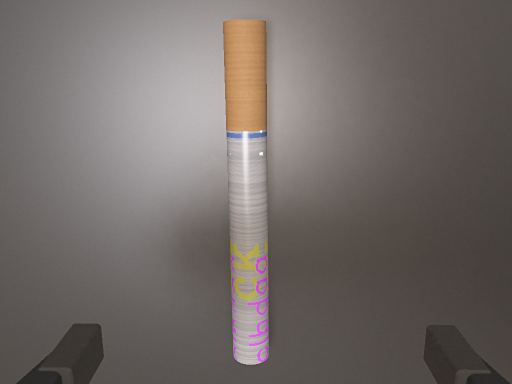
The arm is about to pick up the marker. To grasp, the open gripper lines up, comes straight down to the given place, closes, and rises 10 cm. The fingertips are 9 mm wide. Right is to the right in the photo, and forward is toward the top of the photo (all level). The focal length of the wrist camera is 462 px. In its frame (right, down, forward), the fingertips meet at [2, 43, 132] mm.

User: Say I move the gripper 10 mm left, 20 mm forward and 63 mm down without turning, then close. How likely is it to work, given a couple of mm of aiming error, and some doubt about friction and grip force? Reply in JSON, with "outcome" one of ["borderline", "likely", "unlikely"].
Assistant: {"outcome": "borderline"}
